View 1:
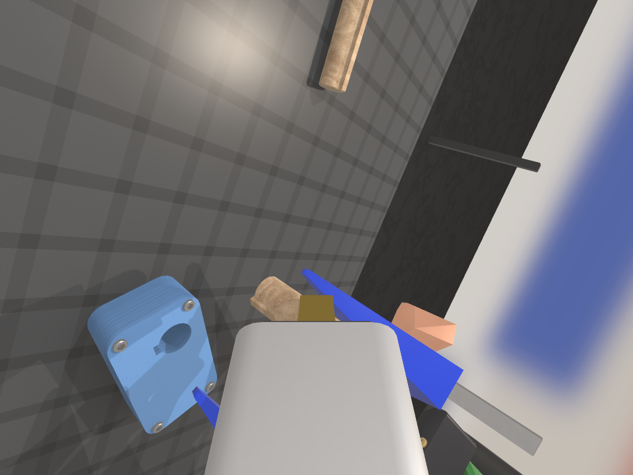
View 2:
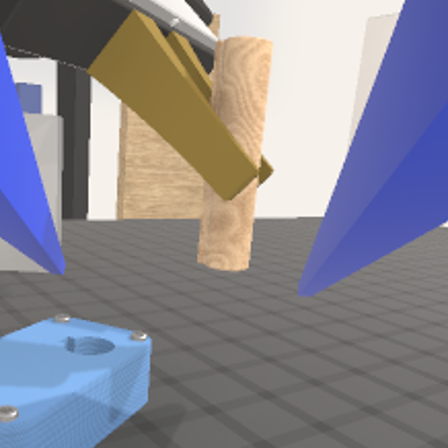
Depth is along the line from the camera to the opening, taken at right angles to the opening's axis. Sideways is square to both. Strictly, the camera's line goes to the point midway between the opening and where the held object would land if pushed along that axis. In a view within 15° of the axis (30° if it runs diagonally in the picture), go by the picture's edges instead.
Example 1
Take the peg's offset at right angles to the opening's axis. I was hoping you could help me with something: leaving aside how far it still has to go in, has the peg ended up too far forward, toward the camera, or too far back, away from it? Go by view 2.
back
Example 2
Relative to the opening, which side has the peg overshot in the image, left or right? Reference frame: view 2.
Right
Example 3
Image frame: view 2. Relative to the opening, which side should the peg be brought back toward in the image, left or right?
Left
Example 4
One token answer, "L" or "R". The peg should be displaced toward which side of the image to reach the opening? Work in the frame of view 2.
L
